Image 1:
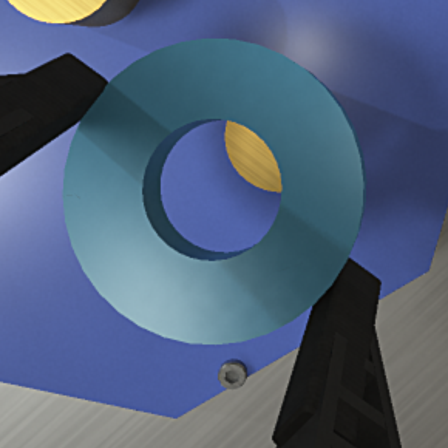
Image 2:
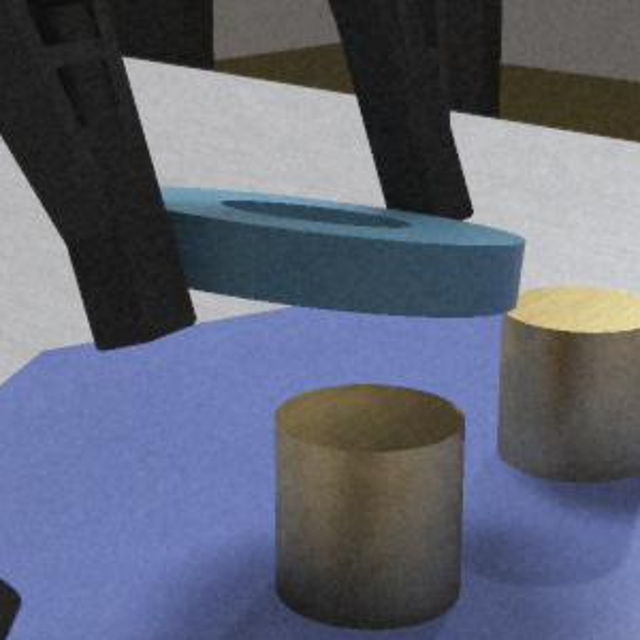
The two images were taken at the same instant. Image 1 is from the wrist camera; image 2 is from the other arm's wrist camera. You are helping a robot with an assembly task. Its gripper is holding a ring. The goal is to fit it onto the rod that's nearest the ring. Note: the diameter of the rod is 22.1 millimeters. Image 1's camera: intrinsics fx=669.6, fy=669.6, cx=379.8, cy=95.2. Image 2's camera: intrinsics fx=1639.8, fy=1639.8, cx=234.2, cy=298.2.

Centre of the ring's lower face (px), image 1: [225, 185]
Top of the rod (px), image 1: [282, 136]
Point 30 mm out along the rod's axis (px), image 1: [275, 162]
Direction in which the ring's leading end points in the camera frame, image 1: [0.04, 0.06, 1.00]
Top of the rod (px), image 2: [369, 416]
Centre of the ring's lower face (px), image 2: [308, 279]
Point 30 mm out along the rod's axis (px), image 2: [372, 163]
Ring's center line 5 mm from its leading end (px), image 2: [313, 238]
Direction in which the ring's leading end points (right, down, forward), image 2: [-0.11, 0.98, 0.13]
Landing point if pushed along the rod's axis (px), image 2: [308, 389]
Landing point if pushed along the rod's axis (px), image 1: [233, 171]
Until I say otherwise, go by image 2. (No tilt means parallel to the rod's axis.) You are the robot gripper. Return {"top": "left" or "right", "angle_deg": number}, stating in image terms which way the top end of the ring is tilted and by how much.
{"top": "right", "angle_deg": 7}
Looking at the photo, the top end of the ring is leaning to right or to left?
right
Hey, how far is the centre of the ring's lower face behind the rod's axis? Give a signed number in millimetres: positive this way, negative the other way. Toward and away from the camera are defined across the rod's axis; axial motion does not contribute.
9.1
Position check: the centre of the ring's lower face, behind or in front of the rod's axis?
Behind
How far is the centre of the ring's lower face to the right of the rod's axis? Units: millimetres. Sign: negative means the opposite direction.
-7.3
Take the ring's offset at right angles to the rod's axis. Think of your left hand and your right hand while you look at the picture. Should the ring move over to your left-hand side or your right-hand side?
It should move over to the right-hand side.
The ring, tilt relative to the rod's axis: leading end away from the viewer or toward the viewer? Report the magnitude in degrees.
Toward, 9°
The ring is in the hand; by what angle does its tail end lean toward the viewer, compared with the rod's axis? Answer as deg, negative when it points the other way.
-9
